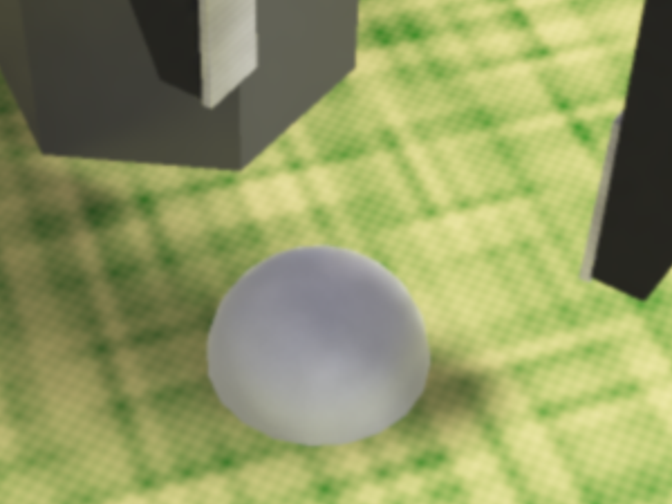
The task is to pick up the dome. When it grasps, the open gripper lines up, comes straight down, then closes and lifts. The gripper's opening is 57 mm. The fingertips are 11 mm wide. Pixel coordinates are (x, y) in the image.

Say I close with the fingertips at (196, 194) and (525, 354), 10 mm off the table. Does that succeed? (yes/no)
no
